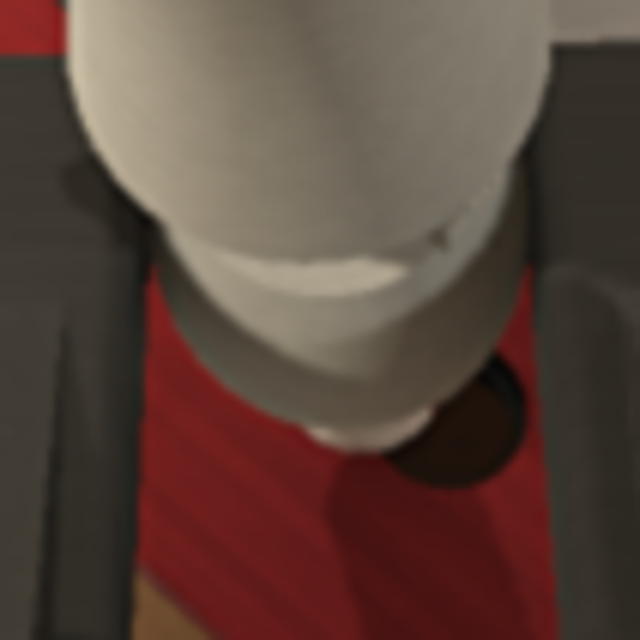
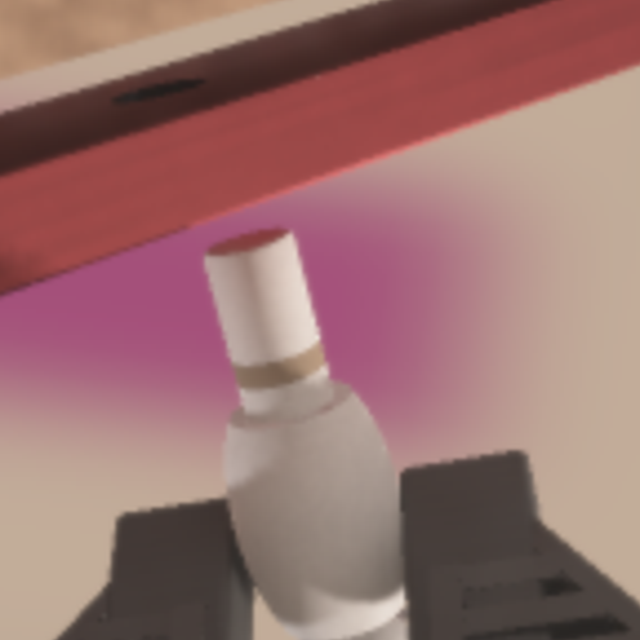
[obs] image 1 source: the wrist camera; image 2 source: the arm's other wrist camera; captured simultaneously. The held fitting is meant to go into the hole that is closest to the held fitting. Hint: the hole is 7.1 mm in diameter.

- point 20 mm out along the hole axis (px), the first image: [468, 282]
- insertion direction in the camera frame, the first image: [0.05, 0.33, 0.94]
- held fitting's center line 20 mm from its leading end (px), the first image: [340, 240]
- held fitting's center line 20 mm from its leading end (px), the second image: [312, 490]
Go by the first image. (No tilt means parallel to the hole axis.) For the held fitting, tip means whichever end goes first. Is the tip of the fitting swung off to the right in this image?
Yes.
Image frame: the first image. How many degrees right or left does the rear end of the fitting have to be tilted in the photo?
2° right.
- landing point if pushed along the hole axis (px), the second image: [231, 173]
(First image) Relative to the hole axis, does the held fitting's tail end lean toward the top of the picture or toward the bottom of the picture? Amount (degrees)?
1° down
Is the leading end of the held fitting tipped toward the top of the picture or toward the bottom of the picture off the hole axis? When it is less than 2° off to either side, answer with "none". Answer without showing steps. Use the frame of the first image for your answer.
none
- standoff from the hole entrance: 5.3 mm
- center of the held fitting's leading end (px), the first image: [361, 373]
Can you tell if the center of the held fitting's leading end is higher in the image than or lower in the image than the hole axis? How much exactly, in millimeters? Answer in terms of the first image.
0.4 mm higher
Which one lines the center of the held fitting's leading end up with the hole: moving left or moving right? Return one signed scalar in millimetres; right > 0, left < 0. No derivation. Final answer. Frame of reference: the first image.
3.8
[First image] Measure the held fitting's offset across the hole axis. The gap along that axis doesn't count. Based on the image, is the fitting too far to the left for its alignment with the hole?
Yes
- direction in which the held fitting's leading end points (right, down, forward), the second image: [-0.24, -0.95, -0.19]
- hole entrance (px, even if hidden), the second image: [179, 184]
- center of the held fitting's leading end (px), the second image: [246, 241]
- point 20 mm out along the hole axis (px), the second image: [238, 436]
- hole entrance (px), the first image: [448, 411]
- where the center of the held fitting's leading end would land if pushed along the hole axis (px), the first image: [361, 403]
